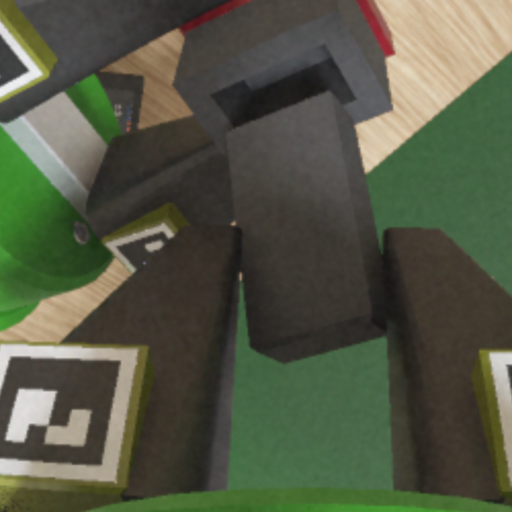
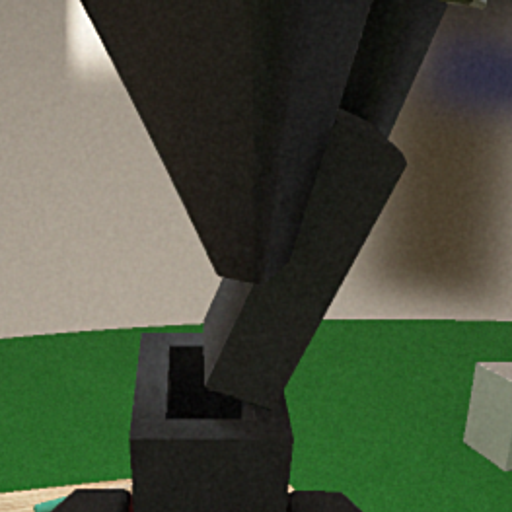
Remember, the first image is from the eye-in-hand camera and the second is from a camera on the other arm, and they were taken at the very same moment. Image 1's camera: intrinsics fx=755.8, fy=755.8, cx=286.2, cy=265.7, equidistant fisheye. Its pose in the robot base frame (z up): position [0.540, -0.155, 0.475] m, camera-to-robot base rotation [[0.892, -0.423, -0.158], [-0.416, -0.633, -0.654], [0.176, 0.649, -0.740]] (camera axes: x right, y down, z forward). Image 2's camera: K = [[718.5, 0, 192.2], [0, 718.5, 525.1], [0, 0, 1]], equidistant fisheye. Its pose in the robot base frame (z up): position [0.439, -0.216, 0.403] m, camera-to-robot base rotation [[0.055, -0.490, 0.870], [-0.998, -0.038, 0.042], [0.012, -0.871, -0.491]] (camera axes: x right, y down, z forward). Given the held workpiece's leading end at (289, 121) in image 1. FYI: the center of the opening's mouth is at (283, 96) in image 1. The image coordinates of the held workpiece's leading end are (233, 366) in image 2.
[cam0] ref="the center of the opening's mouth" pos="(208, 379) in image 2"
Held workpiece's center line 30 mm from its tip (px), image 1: (317, 301)
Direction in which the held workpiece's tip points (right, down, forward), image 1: [-0.13, -0.91, 0.40]
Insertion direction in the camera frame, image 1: [0.02, -0.73, 0.69]
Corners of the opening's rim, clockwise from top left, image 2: (169, 345), (245, 345), (255, 419), (165, 419)
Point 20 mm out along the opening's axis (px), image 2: (210, 241)
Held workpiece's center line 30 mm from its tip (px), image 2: (332, 168)
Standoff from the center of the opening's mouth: 2.3 mm
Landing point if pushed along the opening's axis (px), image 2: (233, 381)
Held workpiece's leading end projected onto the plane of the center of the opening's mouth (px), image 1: (290, 113)
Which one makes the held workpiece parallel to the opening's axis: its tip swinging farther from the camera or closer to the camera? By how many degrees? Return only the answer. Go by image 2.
0°
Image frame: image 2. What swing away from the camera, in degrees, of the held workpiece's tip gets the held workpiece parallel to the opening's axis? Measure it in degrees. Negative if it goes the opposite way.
0
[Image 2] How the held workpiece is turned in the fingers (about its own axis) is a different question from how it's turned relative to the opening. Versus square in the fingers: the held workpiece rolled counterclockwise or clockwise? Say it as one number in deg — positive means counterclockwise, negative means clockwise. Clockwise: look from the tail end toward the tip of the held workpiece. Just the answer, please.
26
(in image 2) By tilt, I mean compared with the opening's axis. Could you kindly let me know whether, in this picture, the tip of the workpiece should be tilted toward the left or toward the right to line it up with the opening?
The tip should be tilted toward the right.
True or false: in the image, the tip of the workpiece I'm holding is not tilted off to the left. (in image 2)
False
